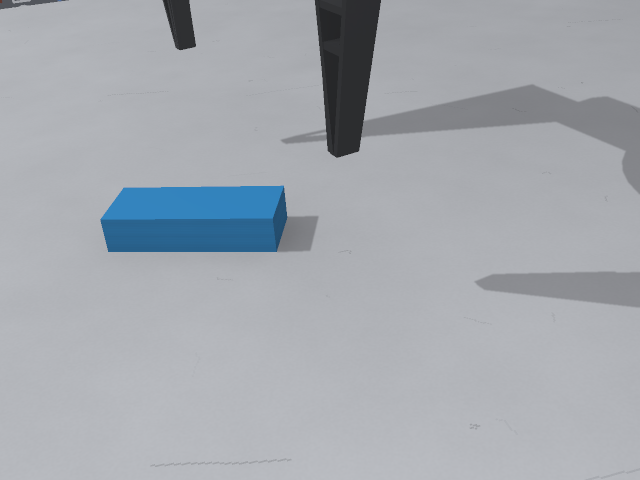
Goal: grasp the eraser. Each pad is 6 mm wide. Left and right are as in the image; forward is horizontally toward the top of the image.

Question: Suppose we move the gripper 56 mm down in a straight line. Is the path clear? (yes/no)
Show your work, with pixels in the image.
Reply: Path of the gripper's tip: (249, 89) to (269, 248)
Height above the table: 39 mm to -17 mm
After 40 mm, a finger hits the table at (211, 148).
Answer: no
